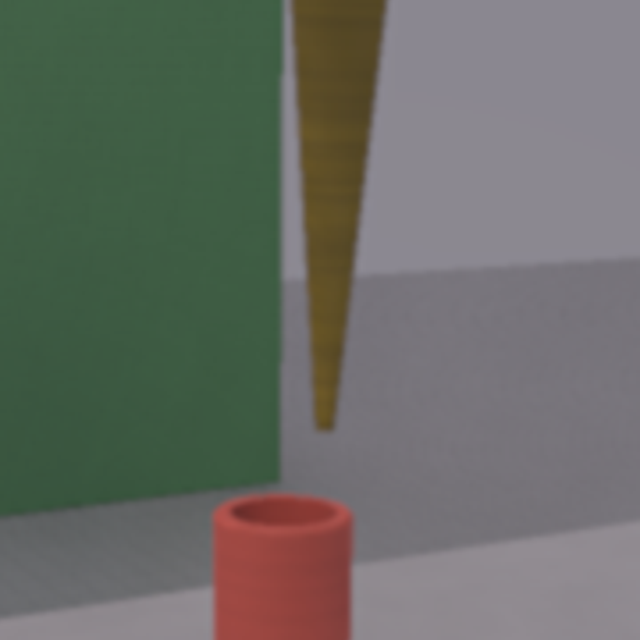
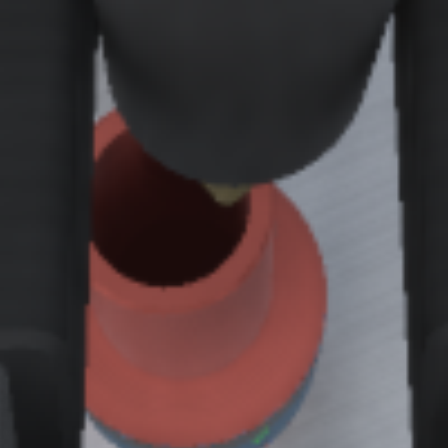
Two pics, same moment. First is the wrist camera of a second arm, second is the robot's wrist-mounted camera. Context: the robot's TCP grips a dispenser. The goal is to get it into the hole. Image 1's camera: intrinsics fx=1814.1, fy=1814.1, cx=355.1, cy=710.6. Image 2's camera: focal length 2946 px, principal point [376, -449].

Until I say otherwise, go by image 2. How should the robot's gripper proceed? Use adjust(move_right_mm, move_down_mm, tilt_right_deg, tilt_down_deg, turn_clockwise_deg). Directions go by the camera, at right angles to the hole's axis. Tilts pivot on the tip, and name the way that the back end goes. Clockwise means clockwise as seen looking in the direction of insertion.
adjust(-4.4, -0.3, -1, -1, 0)
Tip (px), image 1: [324, 429]
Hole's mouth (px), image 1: [283, 511]
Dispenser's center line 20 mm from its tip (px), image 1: [330, 243]
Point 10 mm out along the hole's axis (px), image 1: [284, 423]
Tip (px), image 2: [227, 186]
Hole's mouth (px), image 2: [167, 202]
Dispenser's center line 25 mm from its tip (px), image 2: [232, 132]
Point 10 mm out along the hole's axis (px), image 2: [163, 181]
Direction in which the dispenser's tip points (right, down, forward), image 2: [-0.06, 0.33, 0.94]
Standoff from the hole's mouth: 9.4 mm
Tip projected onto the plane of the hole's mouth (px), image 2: [228, 206]
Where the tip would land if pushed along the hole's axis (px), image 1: [323, 512]

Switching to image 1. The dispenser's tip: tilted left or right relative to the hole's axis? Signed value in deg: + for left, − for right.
1
